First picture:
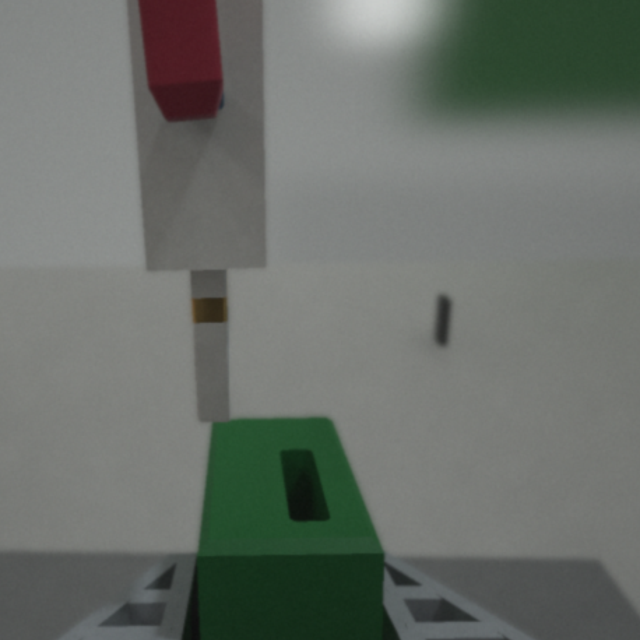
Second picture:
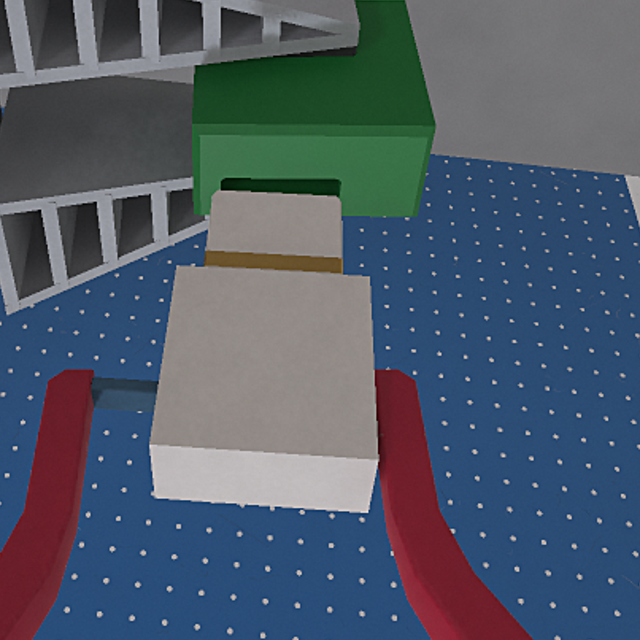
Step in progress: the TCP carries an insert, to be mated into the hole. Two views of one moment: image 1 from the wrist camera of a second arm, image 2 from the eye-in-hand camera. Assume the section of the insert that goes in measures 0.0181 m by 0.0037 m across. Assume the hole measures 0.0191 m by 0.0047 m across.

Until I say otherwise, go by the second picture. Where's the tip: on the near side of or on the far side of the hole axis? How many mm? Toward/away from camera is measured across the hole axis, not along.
near side, 10.7 mm
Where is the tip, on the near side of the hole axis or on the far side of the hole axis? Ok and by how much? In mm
near side, 10.7 mm
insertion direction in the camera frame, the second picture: [0.00, -0.66, 0.75]
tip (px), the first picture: (215, 390)
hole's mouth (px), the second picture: (280, 189)
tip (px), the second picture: (276, 201)
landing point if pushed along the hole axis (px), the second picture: (273, 139)
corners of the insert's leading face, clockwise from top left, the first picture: (204, 364), (230, 364), (230, 421), (198, 422)
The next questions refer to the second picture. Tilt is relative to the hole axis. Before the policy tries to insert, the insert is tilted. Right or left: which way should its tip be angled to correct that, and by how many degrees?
Left, 4 degrees
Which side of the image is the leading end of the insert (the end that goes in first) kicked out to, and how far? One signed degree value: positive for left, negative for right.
-4°
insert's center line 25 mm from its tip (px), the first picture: (207, 179)
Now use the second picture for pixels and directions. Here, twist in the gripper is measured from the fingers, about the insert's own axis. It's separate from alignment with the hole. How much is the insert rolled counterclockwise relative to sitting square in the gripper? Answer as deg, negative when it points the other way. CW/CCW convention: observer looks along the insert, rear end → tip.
0
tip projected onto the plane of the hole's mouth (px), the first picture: (219, 488)
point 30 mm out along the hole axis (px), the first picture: (302, 246)
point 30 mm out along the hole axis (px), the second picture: (289, 346)
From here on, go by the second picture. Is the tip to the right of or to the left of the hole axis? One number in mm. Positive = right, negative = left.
-0.7
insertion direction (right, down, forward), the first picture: [0.03, 0.97, 0.23]
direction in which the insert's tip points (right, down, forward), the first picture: [0.03, 0.95, 0.30]
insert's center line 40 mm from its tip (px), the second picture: (262, 462)
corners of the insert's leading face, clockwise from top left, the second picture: (216, 189), (338, 196), (336, 213), (216, 207)
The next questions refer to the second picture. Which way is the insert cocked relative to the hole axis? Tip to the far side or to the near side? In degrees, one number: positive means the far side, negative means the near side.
1
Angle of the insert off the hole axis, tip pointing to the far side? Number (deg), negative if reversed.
1
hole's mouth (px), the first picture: (302, 481)
